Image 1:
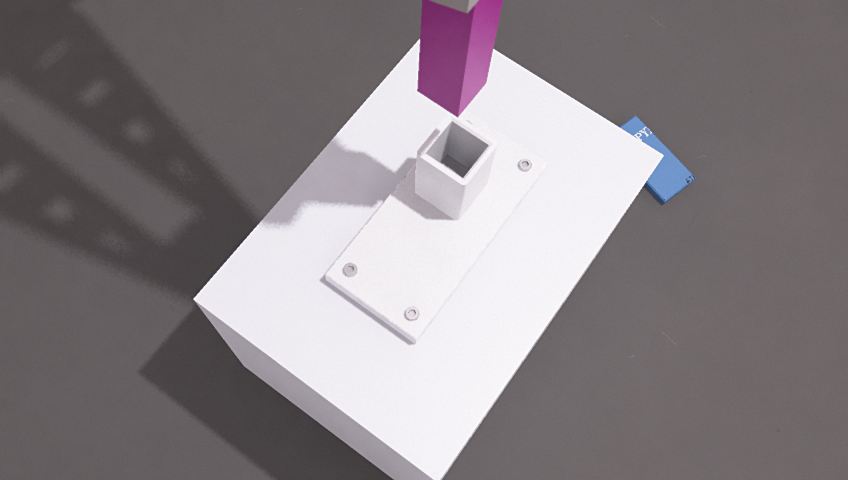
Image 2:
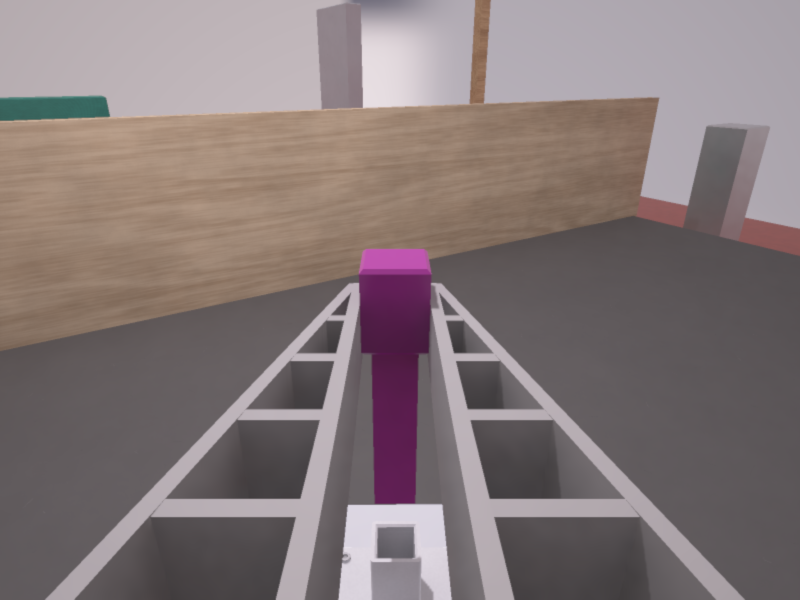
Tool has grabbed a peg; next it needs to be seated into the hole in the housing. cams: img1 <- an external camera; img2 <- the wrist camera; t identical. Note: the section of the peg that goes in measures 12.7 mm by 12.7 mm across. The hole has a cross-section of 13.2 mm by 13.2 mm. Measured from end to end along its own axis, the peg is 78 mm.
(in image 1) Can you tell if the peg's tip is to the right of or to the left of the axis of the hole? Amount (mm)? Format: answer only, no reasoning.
left, 3.8 mm
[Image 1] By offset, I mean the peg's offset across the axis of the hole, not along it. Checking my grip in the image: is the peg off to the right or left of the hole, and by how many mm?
Left, 3.8 mm
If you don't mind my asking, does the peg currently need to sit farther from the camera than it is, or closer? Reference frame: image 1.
closer
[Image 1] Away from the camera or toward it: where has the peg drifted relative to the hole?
Away from it
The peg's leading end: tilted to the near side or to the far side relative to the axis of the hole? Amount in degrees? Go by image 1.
0.0°
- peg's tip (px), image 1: (451, 87)
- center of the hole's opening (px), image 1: (457, 147)
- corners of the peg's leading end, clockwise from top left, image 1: (446, 57), (486, 83), (457, 117), (417, 91)
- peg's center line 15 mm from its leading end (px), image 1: (456, 53)
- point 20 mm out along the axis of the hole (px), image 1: (463, 113)
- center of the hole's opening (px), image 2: (395, 540)
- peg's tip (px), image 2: (395, 488)
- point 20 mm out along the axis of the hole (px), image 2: (395, 497)
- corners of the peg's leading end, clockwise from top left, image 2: (375, 474), (414, 474), (415, 503), (374, 503)
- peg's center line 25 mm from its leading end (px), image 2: (395, 425)
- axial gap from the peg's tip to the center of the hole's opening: 28.0 mm
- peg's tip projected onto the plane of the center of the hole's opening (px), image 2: (395, 551)
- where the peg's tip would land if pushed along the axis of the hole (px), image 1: (445, 138)
